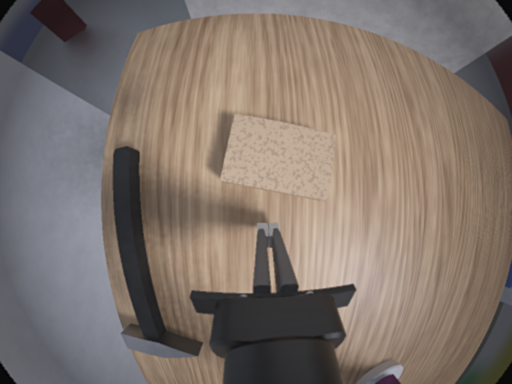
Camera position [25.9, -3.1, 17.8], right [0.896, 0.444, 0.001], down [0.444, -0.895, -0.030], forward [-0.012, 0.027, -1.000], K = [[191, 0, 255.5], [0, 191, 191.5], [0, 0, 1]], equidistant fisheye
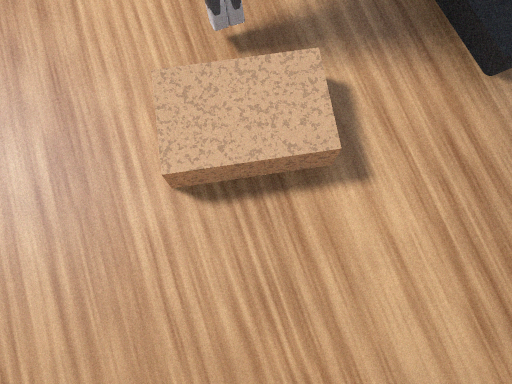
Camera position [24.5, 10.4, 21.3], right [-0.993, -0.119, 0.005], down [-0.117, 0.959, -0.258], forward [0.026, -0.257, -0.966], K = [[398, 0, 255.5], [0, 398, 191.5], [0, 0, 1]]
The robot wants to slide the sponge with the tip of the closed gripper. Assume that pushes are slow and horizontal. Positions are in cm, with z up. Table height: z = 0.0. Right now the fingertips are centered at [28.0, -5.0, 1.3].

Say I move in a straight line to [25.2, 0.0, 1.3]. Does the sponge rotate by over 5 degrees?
Yes

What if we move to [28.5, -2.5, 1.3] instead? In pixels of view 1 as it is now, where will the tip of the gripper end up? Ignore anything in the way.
[286, 205]
